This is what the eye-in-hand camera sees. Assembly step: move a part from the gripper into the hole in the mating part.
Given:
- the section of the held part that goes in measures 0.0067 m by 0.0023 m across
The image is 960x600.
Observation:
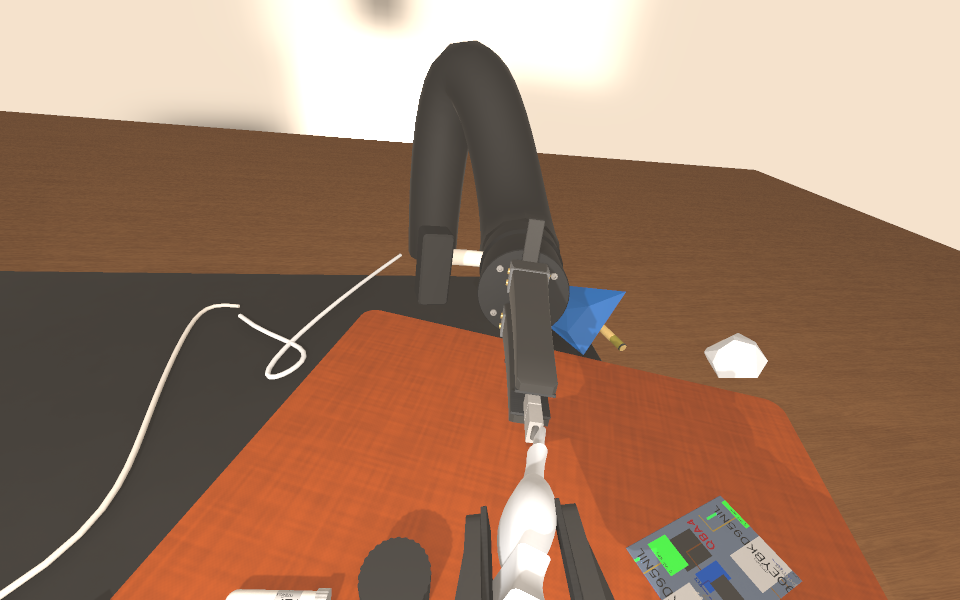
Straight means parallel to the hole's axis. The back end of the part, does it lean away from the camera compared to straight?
No
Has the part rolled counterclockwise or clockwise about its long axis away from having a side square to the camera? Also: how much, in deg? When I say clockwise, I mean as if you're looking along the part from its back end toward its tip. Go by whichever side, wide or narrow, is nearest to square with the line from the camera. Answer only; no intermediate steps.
Clockwise, 18.6°
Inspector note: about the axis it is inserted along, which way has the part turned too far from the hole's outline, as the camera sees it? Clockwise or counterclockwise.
clockwise
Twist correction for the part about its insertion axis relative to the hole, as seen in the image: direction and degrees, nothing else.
counterclockwise 14.8°
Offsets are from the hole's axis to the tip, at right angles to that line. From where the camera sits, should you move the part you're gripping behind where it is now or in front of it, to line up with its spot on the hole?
Behind
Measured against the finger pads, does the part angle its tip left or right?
Right
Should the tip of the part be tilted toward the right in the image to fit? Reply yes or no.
no
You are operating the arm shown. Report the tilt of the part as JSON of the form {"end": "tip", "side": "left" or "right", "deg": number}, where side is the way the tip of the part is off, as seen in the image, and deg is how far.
{"end": "tip", "side": "right", "deg": 9.3}
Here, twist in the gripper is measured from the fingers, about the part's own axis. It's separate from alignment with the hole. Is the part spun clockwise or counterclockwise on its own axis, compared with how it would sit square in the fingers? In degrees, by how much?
Clockwise, 29.7°
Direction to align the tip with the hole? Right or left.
Left
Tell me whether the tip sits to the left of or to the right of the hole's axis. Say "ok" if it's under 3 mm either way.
ok
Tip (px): (539, 433)
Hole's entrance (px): (534, 432)
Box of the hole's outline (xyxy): [529, 425, 539, 440]
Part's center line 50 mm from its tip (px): (519, 575)
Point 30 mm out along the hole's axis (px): (540, 501)
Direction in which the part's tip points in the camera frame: [0.22, -0.35, 0.91]
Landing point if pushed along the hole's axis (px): (538, 418)
